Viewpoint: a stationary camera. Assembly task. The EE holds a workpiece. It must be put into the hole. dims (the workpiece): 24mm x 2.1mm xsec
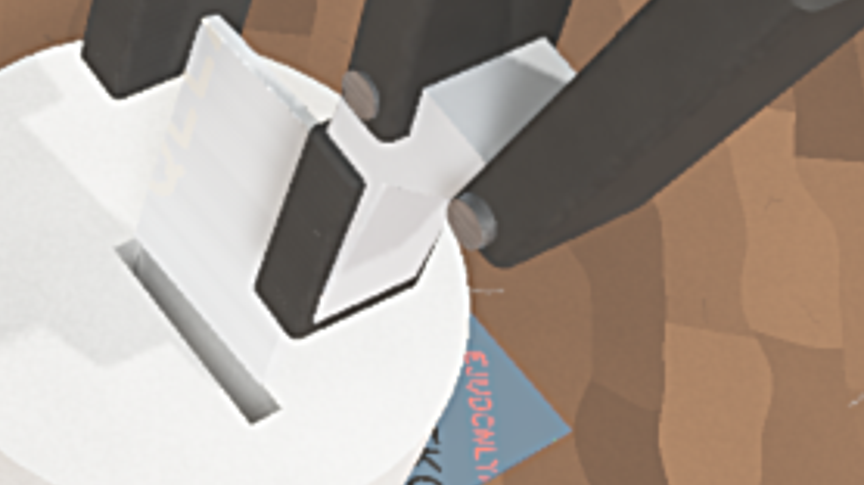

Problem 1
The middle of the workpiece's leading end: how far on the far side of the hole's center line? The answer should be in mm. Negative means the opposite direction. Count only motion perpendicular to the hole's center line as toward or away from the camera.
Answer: 0.0

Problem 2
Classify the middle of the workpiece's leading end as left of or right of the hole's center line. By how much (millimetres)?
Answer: 0.0 mm

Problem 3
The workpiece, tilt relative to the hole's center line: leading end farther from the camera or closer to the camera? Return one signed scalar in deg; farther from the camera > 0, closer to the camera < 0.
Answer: -12

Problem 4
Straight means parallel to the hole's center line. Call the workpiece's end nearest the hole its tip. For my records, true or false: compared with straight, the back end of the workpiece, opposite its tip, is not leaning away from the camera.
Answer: False

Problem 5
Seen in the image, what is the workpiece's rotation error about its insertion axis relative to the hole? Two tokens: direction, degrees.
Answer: clockwise 2
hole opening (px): (195, 327)
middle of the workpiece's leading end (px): (202, 306)
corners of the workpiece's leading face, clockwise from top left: (133, 236), (148, 231), (275, 380), (260, 386)
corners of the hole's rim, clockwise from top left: (112, 248), (143, 232), (283, 409), (250, 426)
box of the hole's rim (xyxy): [112, 232, 283, 426]
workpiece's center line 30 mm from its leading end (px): (274, 102)
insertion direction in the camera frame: [-0.09, 0.61, 0.78]
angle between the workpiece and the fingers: 12°
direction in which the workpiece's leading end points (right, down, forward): [-0.17, 0.74, 0.65]
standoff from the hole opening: 4.2 mm
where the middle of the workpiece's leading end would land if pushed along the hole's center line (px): (195, 327)
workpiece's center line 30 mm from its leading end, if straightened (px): (258, 141)
